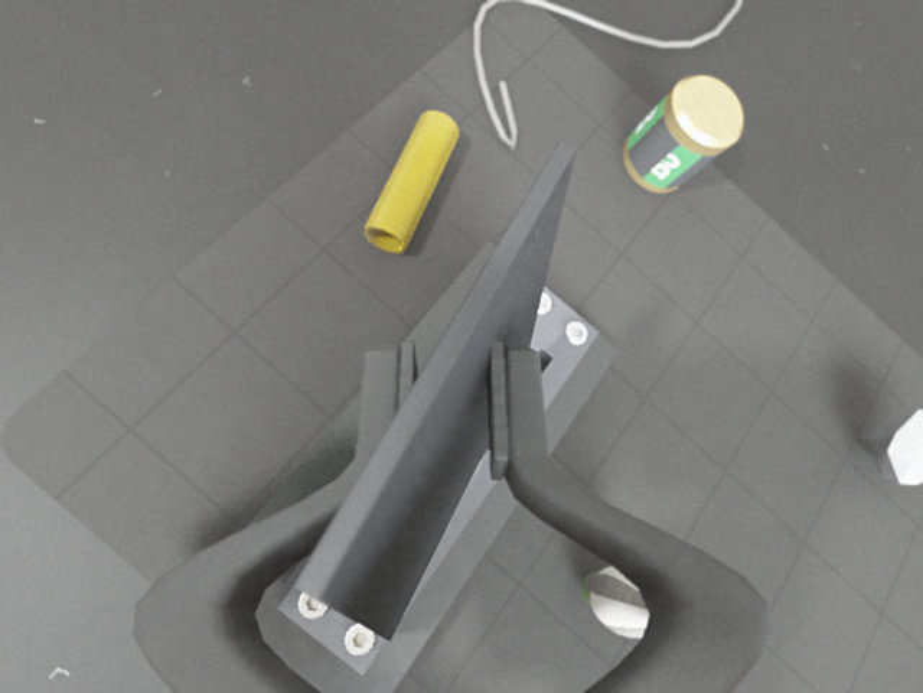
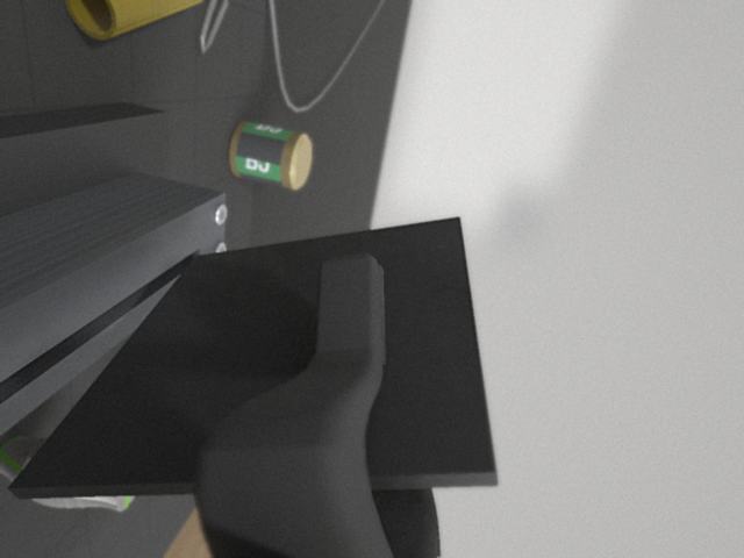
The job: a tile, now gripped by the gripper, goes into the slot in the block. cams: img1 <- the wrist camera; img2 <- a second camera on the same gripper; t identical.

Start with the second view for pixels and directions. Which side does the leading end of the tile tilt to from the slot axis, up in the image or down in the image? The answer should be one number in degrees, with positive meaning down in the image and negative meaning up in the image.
19
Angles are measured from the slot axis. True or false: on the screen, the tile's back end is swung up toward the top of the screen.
True
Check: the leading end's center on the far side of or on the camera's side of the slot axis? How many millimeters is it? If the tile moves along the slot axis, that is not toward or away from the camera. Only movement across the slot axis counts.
8.1 mm to the camera's side
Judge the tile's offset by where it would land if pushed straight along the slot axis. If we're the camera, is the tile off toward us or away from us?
toward us
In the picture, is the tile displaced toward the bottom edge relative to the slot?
Yes
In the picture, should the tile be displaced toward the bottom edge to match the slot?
No
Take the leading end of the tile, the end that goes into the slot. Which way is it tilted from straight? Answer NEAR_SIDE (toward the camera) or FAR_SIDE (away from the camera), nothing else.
FAR_SIDE
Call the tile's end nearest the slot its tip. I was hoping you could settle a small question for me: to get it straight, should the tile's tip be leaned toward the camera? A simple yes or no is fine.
Yes
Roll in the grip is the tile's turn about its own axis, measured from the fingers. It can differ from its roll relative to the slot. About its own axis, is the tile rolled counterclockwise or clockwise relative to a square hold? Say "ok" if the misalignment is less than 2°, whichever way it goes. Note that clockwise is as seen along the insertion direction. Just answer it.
clockwise
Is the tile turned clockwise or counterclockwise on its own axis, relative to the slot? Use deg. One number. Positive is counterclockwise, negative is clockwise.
9
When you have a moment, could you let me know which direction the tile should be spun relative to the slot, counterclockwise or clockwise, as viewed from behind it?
Clockwise
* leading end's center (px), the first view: [459, 488]
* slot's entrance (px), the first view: [473, 455]
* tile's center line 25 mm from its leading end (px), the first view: [461, 451]
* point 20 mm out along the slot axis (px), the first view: [499, 450]
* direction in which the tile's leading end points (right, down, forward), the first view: [0.00, 0.50, 0.86]
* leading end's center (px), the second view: [131, 343]
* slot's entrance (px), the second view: [121, 309]
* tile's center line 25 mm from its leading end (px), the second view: [237, 331]
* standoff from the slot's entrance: 10.5 mm
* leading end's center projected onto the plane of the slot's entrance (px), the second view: [88, 330]
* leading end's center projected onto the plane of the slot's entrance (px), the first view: [448, 488]
